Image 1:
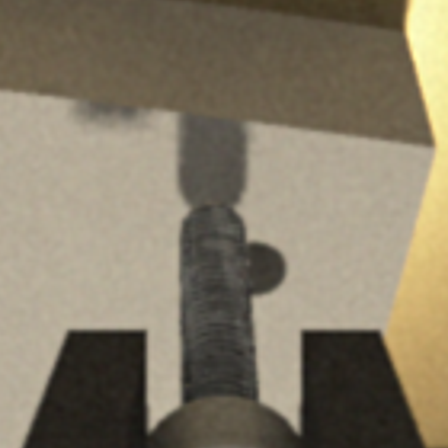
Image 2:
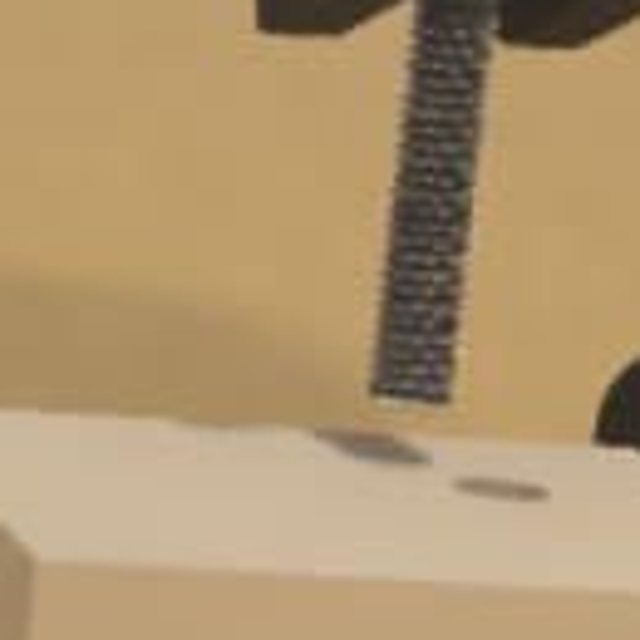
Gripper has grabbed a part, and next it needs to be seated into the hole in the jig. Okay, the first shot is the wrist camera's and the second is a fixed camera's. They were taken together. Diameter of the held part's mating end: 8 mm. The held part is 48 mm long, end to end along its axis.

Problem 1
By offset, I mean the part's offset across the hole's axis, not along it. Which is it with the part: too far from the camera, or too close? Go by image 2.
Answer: Too far from the camera, 6.3 mm.
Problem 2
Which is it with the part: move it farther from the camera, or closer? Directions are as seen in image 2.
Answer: Move it closer to the camera, 6.3 mm.
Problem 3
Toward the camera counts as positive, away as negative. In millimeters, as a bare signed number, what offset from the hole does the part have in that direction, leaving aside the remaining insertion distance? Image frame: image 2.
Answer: -6.3
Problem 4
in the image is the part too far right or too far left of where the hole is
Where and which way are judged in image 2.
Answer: too far left
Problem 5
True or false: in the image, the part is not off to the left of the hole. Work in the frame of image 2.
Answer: False
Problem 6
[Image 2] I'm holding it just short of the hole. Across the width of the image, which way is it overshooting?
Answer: To the left.
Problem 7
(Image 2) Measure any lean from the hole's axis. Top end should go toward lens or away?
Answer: toward
